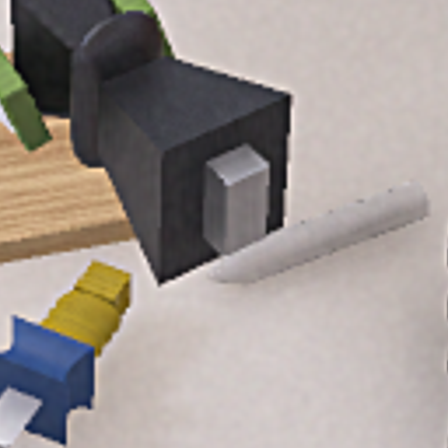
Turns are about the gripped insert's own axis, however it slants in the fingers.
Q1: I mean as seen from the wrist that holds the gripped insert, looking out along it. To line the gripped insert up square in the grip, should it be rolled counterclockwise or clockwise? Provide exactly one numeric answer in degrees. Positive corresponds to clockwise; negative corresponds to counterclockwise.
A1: 20
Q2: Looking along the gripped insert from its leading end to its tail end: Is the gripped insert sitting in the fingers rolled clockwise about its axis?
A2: yes
